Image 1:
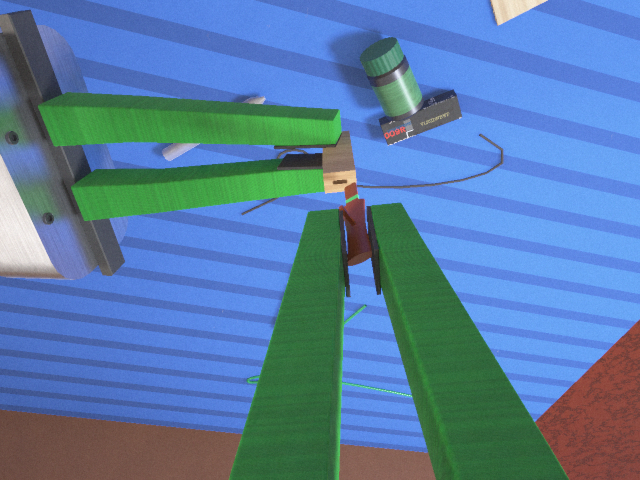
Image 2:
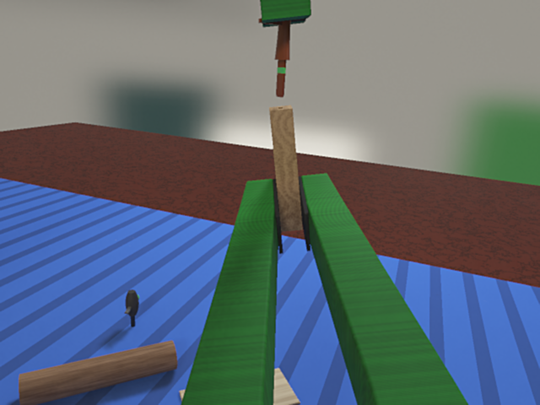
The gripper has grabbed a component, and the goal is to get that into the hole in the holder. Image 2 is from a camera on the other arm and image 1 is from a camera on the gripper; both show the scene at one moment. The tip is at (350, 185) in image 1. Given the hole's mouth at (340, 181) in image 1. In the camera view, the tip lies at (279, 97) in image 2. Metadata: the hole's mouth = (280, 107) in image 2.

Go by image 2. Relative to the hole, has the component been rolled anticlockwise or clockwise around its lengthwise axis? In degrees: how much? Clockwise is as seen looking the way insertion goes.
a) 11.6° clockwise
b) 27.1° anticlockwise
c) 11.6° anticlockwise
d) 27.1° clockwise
b
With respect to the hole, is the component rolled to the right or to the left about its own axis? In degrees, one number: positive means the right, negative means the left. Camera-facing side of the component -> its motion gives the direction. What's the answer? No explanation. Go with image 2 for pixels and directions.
27.1
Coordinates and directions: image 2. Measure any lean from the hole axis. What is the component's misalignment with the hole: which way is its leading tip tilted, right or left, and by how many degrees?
Left, 9.1 degrees
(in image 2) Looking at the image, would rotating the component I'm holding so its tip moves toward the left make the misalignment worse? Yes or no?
Yes
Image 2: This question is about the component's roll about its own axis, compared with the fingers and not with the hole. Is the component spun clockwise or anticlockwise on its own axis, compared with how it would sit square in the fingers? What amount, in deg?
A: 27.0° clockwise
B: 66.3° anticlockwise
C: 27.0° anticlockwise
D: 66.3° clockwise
C
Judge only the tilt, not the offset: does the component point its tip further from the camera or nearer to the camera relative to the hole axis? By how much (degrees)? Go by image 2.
0.9° nearer
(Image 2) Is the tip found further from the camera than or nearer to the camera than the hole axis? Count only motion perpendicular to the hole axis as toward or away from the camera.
further
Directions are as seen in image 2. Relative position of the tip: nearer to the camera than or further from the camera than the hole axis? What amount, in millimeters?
3 mm further
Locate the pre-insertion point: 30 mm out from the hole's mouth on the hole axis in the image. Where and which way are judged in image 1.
(344, 227)
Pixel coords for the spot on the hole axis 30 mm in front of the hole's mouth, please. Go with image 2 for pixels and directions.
(270, 0)
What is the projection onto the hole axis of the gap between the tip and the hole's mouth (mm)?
3
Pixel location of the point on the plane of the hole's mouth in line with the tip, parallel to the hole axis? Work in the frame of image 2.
(280, 106)
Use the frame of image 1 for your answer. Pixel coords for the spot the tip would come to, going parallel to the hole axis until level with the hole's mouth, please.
(349, 181)
